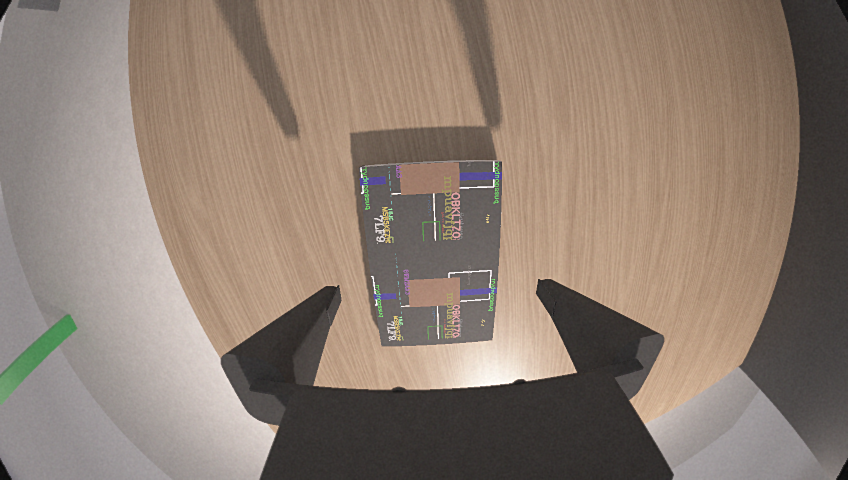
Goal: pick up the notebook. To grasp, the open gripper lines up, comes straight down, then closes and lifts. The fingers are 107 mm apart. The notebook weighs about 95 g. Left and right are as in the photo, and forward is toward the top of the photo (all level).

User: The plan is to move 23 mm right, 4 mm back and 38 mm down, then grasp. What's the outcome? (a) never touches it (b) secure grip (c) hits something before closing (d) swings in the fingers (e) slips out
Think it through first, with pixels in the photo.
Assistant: Open fingertips: (389, 268) and (547, 263)
Their height above the table: 8 mm
Way in: a finger hits the notebook at (389, 277).
Answer: c

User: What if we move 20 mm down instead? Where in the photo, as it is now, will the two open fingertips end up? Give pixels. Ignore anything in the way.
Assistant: (348, 275) and (525, 270)

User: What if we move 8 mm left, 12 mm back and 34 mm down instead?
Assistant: (342, 281) and (504, 277)

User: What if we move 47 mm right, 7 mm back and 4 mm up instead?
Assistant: (427, 307) and (604, 294)

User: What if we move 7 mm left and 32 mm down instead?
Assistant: (340, 266) and (508, 262)
